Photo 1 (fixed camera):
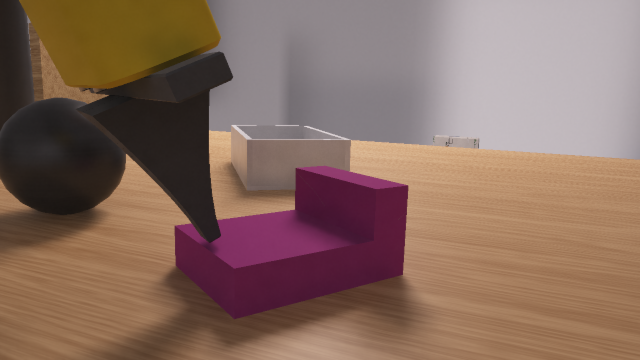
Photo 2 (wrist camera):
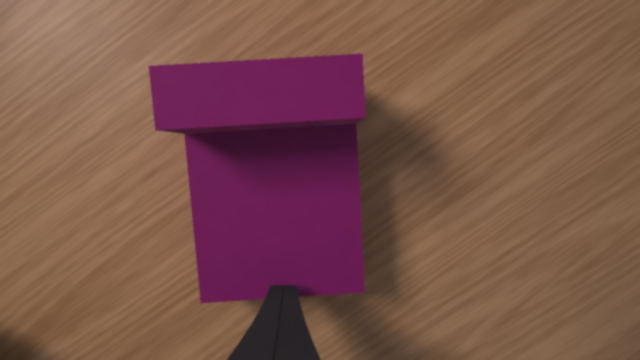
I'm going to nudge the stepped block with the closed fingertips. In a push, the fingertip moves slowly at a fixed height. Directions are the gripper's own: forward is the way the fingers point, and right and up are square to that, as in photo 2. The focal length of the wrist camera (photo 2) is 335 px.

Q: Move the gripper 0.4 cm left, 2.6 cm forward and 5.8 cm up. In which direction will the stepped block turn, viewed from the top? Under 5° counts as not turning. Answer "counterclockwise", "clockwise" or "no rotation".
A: no rotation
